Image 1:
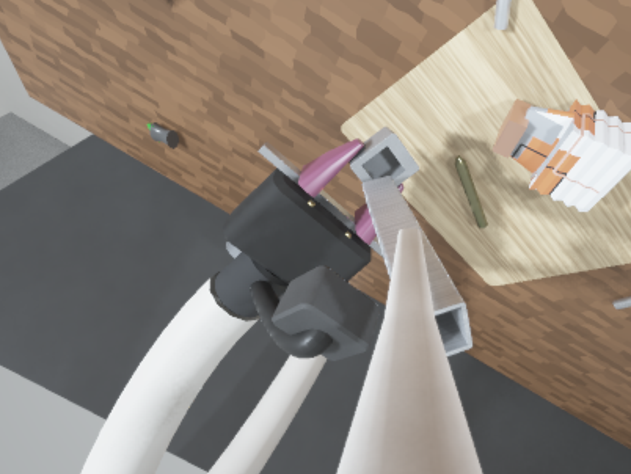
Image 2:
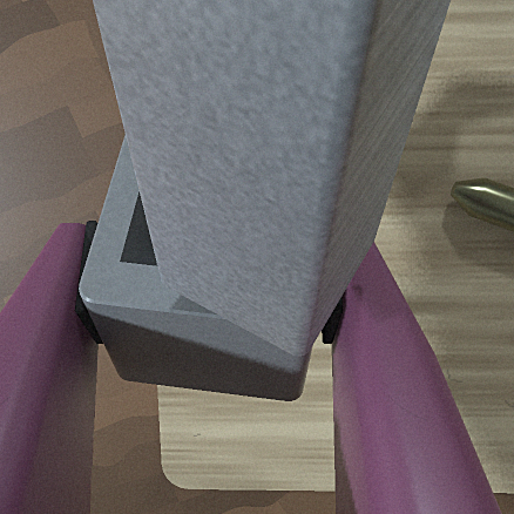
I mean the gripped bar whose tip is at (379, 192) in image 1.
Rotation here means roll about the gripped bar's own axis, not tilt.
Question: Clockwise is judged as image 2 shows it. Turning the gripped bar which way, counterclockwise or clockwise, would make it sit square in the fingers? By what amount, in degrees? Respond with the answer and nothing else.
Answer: 12° clockwise
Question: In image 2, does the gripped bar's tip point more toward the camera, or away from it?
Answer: away
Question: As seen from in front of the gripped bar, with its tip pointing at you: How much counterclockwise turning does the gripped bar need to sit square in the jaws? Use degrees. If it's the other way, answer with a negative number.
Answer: 12
